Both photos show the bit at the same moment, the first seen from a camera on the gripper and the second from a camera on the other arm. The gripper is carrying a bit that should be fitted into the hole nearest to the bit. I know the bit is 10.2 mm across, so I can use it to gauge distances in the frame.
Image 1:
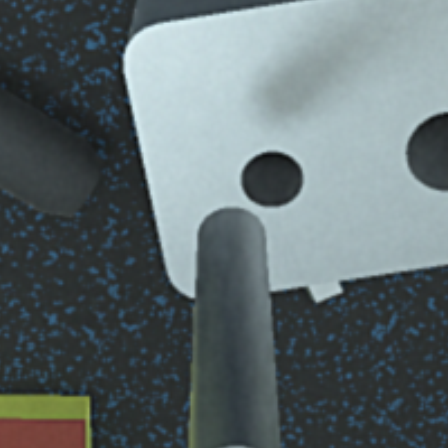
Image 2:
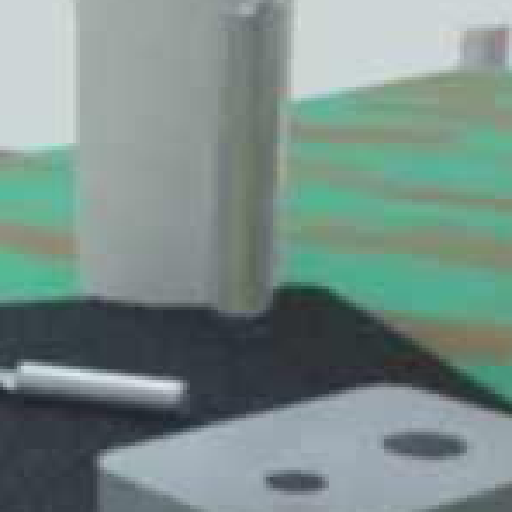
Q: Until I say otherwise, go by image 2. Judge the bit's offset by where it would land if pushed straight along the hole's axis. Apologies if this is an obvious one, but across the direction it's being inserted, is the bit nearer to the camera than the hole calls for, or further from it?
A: further

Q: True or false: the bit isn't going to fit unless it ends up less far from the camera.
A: True

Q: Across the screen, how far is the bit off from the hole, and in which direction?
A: 10.5 mm to the left

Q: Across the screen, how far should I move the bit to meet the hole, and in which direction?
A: 10.5 mm to the right
